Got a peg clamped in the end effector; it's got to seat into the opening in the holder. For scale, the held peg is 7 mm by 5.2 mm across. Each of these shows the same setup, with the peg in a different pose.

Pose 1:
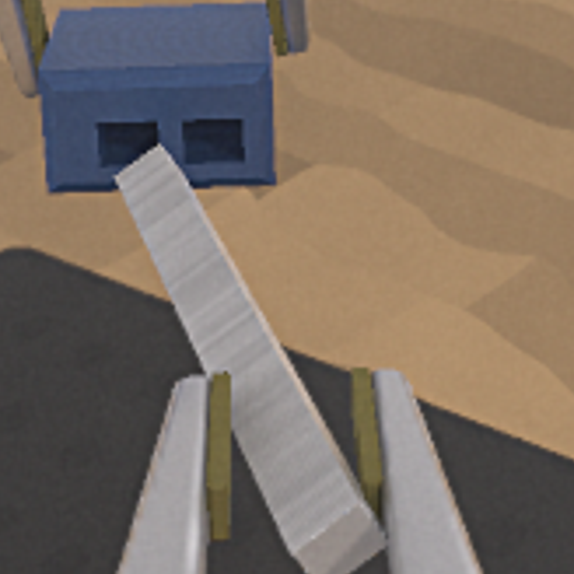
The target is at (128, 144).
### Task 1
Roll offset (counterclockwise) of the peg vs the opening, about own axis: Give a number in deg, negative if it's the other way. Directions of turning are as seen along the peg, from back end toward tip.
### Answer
+31
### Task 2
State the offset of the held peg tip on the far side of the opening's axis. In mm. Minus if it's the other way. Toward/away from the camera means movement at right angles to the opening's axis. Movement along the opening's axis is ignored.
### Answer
-1

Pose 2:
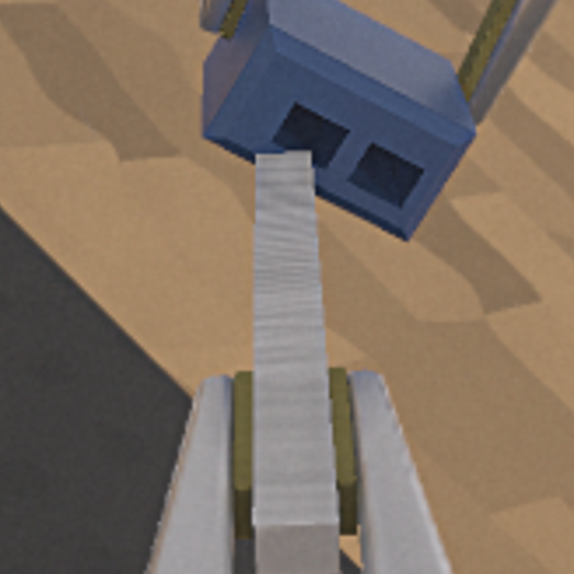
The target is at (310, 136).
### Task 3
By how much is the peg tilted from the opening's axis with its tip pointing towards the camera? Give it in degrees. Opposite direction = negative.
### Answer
-2
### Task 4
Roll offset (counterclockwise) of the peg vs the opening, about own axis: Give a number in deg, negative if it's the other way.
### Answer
+32
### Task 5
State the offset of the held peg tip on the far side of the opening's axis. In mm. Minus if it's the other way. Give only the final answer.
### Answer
+4

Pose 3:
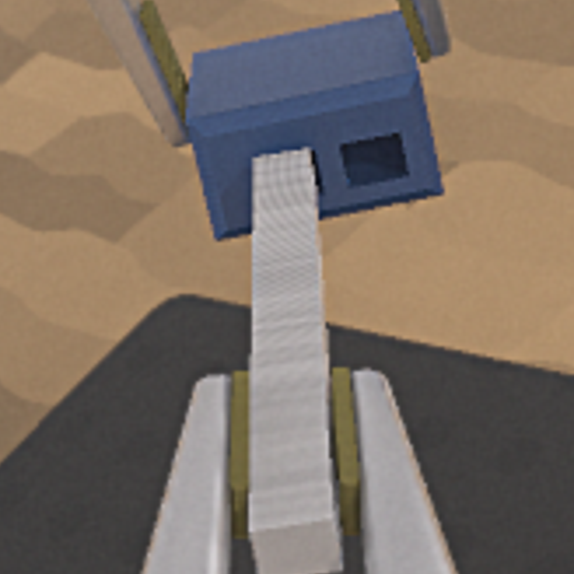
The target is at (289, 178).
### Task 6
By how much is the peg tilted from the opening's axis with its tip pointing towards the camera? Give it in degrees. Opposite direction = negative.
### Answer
0
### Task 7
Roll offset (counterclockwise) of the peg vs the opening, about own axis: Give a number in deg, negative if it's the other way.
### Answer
-3
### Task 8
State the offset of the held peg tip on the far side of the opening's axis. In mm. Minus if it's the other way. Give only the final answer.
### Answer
-2

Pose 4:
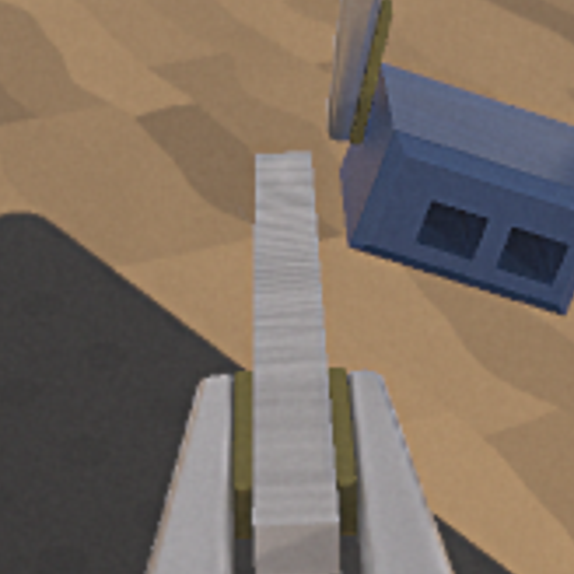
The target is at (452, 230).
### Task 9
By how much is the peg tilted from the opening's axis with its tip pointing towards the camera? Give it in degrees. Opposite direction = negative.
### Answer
0
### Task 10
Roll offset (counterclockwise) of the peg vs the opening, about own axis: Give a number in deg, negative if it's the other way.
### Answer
+21
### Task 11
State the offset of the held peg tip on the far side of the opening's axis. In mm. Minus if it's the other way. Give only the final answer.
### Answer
-12
